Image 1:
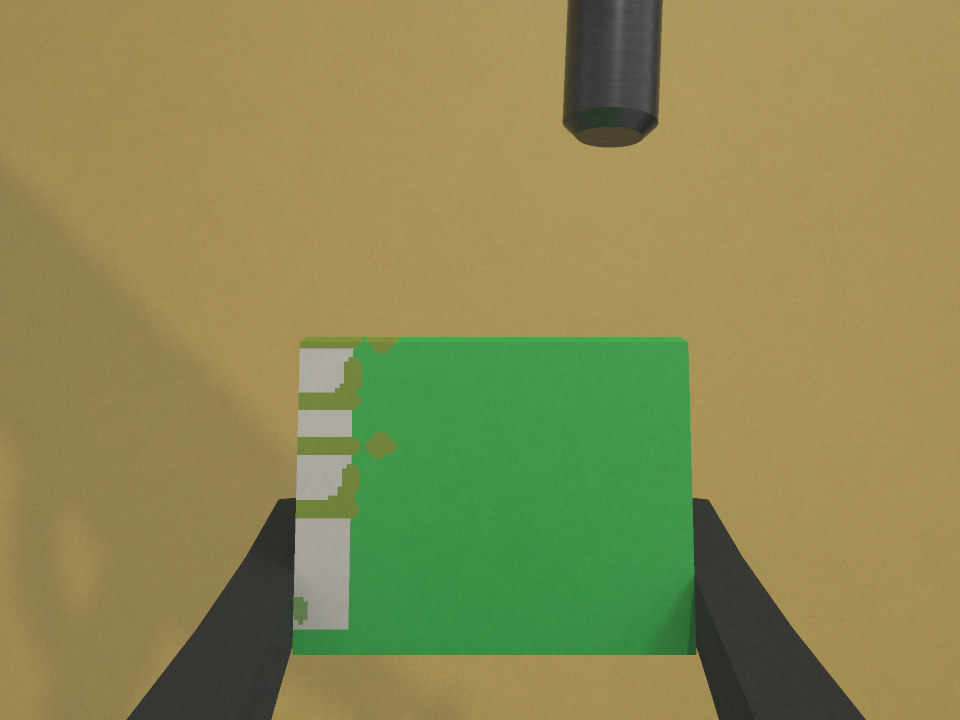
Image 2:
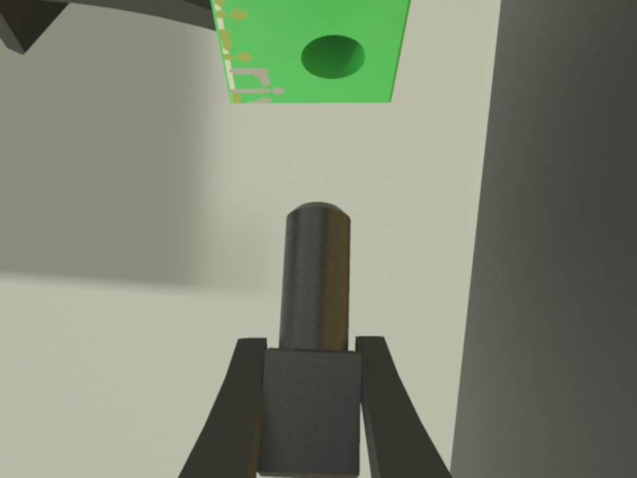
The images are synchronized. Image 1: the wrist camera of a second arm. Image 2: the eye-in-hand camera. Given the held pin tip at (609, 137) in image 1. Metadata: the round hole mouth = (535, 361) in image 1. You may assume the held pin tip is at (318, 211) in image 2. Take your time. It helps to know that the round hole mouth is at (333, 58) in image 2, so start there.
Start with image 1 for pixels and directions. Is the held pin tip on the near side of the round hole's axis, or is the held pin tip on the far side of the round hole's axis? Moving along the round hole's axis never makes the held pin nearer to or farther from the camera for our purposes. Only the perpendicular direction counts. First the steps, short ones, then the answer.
Image 1: tip at (609, 137), round hole at (535, 361)
Image 2: tip at (318, 211), round hole at (333, 58)
Let g be the gap along the axis, d the offset away from image 1's camera, and s the offset to the right in image 1
s ≈ 7.9 mm
In image 1 it looks 23.1 mm out along the axis: 0.99 g - 0.12 d + 0.01 s = 23.1
In image 2 it looks -3.0 mm across the axis (right is positive): 0.99 d - 0.15 s = -3.0
Solving: g = 23.0 mm, d = -1.8 mm
Answer: Near side
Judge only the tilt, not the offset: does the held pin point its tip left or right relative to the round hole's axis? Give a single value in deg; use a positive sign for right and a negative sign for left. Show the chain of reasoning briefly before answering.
Tip at (609, 137)
10 mm back along its center line: (613, 43)
If it were straight, that would be at (608, 45)
The difference has a component of 5.1 px right
At about 9.67 px/mm, that's 5.1 / 9.67 = 0.5 mm
Its rear end leans asin(0.5 / 10) = 3° that way, so its tip points left
Answer: -3
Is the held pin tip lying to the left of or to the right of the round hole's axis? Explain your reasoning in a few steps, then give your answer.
Tip at (609, 137), round hole at (535, 361)
Gap along the axis ≈ 23.0 mm
Pushed straight in, it lands at (613, 358)
Its miss has a component of 77.6 px right
Scale that way ≈ 9.87 px/mm
Offset = 77.6 / 9.87 = 7.9 mm
Answer: Right
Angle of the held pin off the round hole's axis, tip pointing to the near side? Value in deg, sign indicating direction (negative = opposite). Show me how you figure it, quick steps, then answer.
Tip at (609, 137)
10 mm back along its center line: (613, 43)
If it were straight, that would be at (608, 45)
The difference has a component of 2.2 px to the near side
At about 4.44 px/mm, that's 2.2 / 4.44 = 0.5 mm
Its rear end leans asin(0.5 / 10) = 3° that way, so its tip points to the far side
Answer: -3
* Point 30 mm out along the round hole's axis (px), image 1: (533, 83)
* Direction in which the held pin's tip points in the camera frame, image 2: [0.03, -0.93, 0.36]
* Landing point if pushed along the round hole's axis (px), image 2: (316, 89)
